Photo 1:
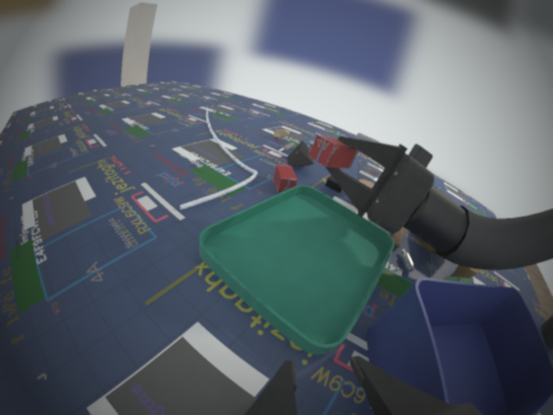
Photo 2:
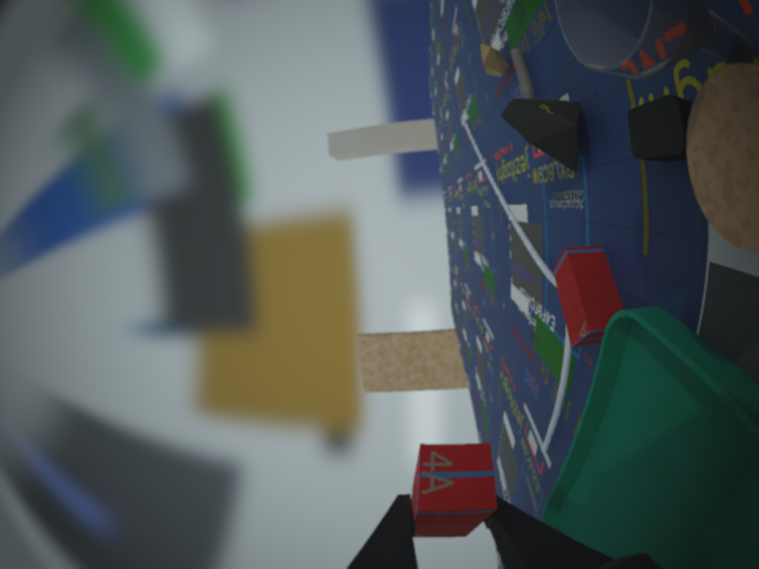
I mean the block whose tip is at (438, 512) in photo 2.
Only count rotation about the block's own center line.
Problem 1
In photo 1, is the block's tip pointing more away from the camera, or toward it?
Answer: toward

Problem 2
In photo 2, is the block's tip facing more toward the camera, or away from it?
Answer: away

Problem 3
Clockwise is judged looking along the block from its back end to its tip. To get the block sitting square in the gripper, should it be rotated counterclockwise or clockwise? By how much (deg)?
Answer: 5° counterclockwise

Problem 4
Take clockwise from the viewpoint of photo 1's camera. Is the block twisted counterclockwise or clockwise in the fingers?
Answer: counterclockwise

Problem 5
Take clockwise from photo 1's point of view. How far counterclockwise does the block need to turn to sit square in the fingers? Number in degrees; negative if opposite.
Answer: -5
